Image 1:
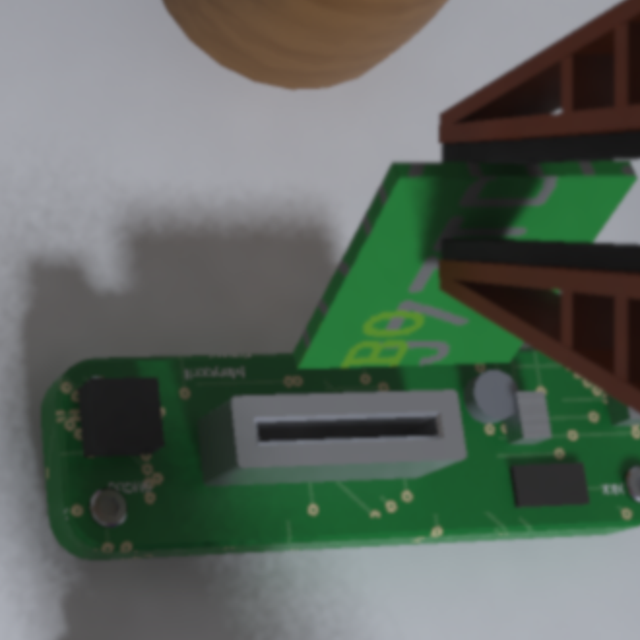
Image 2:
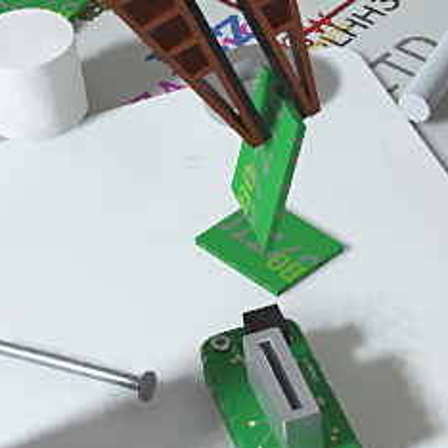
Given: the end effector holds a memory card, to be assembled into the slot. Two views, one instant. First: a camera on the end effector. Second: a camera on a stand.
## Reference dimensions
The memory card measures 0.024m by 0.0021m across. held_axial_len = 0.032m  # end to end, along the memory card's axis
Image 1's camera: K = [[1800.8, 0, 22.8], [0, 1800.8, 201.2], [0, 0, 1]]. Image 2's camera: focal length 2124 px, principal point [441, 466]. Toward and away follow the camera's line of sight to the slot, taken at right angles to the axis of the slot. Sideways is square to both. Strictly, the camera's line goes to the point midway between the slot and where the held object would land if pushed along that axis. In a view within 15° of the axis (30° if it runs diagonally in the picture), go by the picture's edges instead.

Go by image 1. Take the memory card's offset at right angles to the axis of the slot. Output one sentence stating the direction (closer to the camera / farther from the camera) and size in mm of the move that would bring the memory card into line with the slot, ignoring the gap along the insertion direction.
Move it 9.2 mm farther from the camera.
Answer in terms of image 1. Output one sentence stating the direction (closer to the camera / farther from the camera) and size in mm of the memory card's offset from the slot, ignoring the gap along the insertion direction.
The memory card is 9.2 mm closer to the camera.
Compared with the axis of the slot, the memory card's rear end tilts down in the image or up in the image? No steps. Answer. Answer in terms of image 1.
up
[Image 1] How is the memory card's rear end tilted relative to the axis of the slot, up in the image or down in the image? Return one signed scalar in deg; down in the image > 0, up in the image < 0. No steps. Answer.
-18
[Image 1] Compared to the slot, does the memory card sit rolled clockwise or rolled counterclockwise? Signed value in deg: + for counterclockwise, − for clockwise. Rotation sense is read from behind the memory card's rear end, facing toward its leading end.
0
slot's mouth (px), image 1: [350, 428]
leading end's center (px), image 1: [401, 358]
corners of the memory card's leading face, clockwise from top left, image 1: [292, 353], [502, 346], [508, 363], [297, 370]
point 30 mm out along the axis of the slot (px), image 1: [455, 376]
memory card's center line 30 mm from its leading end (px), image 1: [509, 182]
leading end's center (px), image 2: [251, 219]
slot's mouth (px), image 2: [280, 373]
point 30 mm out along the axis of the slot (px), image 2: [267, 275]
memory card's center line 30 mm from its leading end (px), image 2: [281, 103]
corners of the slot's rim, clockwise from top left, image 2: [258, 341], [269, 338], [302, 406], [292, 409]
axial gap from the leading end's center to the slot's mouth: 38.4 mm
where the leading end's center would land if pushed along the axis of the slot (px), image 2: [267, 345]
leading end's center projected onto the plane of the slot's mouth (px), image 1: [274, 428]
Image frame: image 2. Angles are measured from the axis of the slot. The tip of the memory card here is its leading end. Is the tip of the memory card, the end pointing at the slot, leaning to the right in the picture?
No
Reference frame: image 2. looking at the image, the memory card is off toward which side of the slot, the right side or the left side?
the left side
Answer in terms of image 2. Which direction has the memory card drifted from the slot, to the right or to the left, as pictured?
It has drifted to the left.
